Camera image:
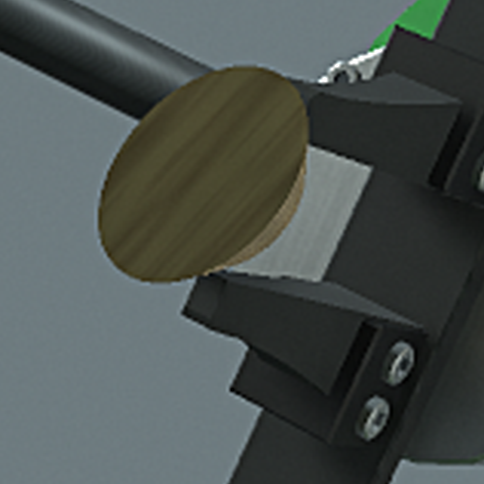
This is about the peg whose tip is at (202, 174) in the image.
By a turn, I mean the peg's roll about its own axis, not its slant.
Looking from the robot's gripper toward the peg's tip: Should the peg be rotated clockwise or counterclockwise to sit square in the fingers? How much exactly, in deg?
clockwise, 18 degrees
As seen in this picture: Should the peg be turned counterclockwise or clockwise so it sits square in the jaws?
counterclockwise
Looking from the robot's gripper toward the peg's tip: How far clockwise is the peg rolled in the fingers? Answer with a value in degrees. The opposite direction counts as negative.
-18
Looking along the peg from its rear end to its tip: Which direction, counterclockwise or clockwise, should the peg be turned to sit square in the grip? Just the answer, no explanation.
clockwise
